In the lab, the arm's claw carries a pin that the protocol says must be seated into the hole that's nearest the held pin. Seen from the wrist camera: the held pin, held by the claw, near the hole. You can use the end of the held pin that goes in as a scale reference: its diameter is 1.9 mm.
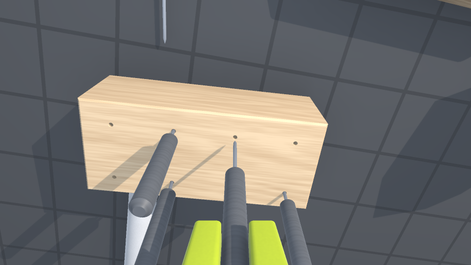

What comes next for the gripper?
It's lined up and straight, so guide it straight in.
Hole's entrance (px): (234, 137)
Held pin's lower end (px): (234, 141)
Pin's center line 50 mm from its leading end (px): (234, 200)
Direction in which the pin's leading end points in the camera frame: [0.00, -0.42, 0.91]
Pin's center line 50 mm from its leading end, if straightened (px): (234, 200)
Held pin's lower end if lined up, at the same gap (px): (234, 140)
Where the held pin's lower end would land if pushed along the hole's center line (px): (234, 137)
